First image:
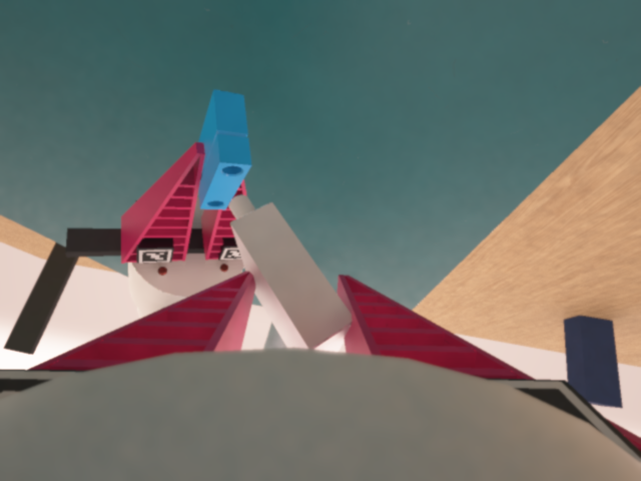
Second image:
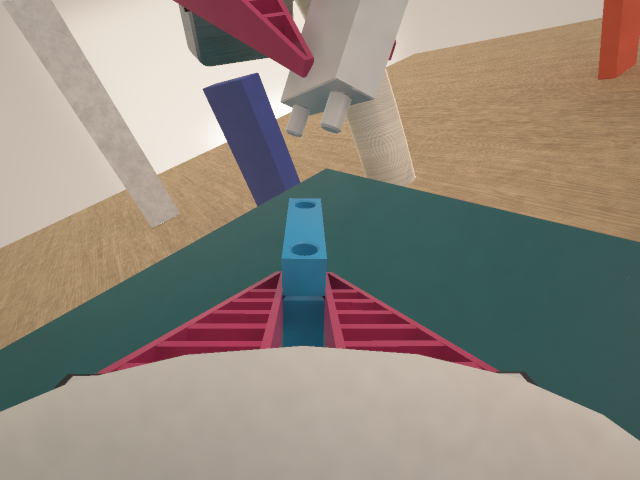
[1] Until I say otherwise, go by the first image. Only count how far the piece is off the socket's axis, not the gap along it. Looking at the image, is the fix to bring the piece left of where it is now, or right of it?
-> The fix is to bring it left.
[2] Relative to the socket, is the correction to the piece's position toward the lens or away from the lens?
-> Away from the lens
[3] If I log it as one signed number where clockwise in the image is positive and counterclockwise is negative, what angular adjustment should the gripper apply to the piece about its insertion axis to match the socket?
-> 19°
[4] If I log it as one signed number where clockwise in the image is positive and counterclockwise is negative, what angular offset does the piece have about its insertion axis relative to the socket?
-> -19°
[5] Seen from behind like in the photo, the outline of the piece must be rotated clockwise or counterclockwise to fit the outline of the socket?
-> clockwise
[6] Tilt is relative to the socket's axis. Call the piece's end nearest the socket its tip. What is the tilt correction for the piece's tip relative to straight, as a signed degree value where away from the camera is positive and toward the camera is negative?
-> -15°
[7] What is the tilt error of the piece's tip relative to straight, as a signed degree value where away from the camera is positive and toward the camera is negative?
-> +15°
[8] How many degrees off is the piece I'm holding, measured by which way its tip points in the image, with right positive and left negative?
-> -22°
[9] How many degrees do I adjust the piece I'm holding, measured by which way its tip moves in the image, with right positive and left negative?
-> 22°
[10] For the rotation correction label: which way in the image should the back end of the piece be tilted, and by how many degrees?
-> Left, 22°
